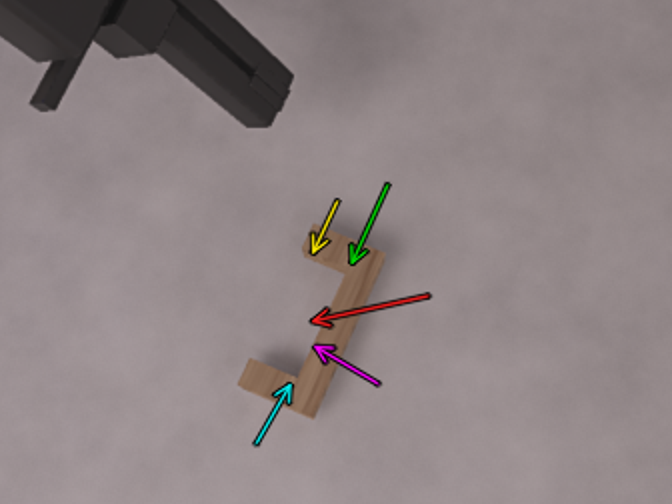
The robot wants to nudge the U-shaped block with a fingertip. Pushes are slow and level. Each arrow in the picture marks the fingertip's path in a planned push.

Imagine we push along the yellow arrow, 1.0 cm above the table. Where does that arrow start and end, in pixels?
From [337, 201] to [313, 252]

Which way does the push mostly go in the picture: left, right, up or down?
down

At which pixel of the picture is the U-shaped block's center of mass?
[323, 325]

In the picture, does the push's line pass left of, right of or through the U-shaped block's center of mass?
Left of it

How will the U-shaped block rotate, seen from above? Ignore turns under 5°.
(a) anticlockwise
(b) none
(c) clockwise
a
